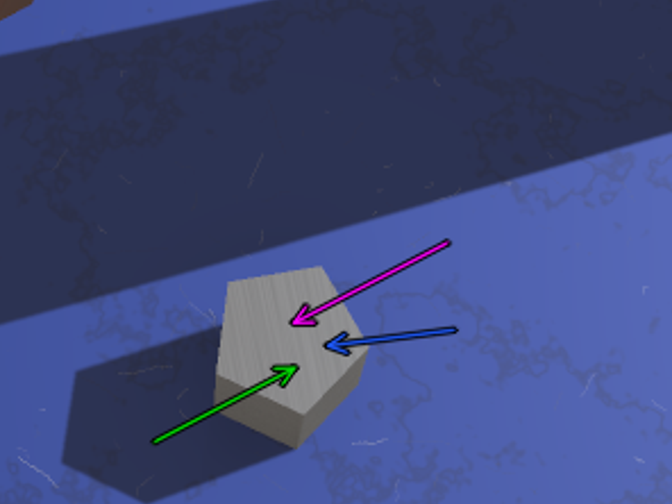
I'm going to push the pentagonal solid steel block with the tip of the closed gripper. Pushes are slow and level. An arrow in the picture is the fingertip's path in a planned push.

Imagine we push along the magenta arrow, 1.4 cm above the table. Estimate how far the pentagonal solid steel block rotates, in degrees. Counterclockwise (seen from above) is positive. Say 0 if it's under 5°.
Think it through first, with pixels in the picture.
The push goes from [447, 242] to [294, 322].
In the picture, it goes mostly left.
The center of mass is at [284, 355]. Projected to the push's height, it's at [283, 362].
The push's line passes above the center of mass.
Pushing left, above the center of mass, turns it counterclockwise.
Answer: 17
